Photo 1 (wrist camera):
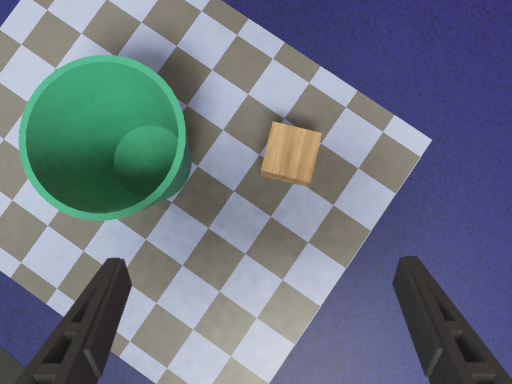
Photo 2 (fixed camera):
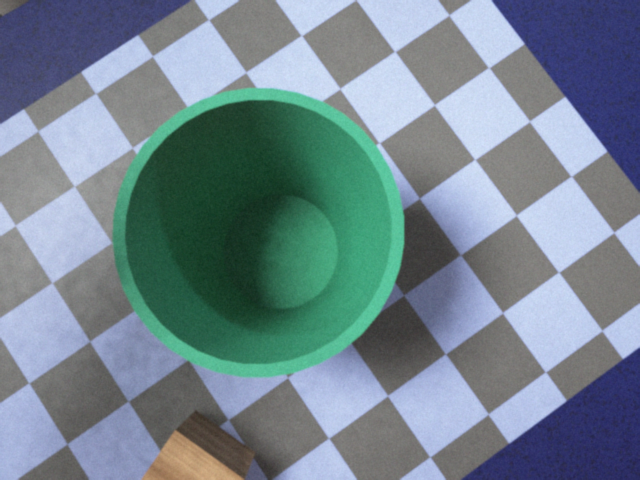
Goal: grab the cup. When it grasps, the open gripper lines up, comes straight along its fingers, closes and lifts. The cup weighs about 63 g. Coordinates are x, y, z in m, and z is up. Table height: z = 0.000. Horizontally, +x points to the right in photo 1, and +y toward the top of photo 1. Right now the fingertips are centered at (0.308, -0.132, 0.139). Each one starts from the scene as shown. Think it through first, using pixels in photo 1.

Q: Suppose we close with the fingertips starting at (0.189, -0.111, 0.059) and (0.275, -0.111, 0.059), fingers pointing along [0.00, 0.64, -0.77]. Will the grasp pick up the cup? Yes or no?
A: Open fingertips: (40, 211) and (199, 210)
Their height above the table: 0.059 m
Way in: clear.
The fingers overlap it by 0.012 m from their tips.
They only catch its edge, so the first finger pushes it aside.
Answer: No

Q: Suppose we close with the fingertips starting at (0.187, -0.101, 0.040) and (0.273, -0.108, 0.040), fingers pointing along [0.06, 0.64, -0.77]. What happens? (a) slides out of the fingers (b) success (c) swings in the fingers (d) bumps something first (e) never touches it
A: Open fingertips: (56, 194) and (201, 207)
Their height above the table: 0.040 m
Way in: clear.
The fingers overlap it by 0.020 m from their tips.
They meet a corner or a slope.
That's too steep for friction to hold.
Answer: a

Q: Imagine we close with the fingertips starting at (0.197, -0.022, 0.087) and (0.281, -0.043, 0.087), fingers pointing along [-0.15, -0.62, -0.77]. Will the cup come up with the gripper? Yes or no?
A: Open fingertips: (31, 25) and (204, 66)
Their height above the table: 0.087 m
Way in: clear.
Between the pads: nothing. They close 0.005 m short of it.
Answer: No

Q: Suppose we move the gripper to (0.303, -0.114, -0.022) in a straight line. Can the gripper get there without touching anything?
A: Path of the gripper's tip: (261, 270) to (255, 217)
Height above the table: 0.139 m to -0.022 m
After 0.137 m, a finger hits the table at (187, 228).
Answer: No.

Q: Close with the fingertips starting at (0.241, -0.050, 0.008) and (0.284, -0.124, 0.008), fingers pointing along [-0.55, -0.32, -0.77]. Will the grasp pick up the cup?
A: Open fingertips: (162, 122) and (226, 232)
Their height above the table: 0.008 m
Way in: a finger hits the cup at (163, 112).
Answer: No
